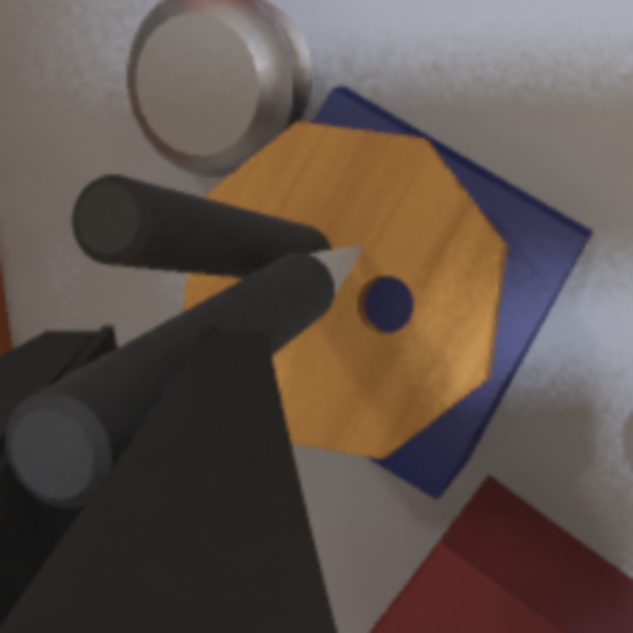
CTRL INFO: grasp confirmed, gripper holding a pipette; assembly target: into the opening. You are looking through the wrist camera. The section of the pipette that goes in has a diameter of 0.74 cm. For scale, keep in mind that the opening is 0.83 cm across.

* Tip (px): (357, 250)
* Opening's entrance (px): (385, 304)
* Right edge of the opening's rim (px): (413, 305)
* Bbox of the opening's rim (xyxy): [357, 275, 413, 333]
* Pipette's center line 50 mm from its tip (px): (255, 317)
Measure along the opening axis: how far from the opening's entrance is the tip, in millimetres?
Can't tell exactly when looking along the axis: probably 0 to 17 mm. A look from the side would settle it.
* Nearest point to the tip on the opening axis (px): (383, 304)
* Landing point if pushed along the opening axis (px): (359, 250)
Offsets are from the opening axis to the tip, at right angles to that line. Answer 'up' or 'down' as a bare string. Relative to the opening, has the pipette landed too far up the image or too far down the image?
up
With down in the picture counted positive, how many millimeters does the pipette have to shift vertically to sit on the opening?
8 mm
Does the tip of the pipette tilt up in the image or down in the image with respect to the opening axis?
Up
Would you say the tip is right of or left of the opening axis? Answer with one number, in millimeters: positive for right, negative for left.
-4
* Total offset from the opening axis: 9 mm
